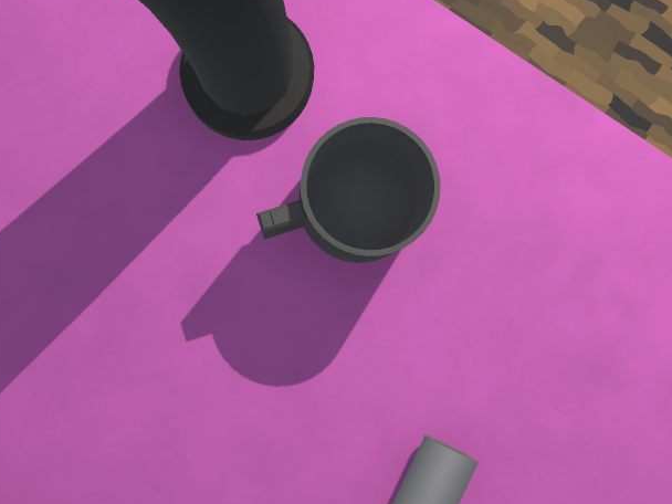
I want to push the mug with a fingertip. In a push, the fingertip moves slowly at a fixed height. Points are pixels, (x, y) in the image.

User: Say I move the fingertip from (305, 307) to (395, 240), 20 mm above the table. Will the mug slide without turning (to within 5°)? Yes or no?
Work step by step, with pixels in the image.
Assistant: In the image, it goes mostly right.
The center of mass is at (354, 198). Projected to the push's height, it's at (352, 202).
The push's line passes below the center of mass.
Pushing right, below the center of mass, turns it counterclockwise.
Answer: No
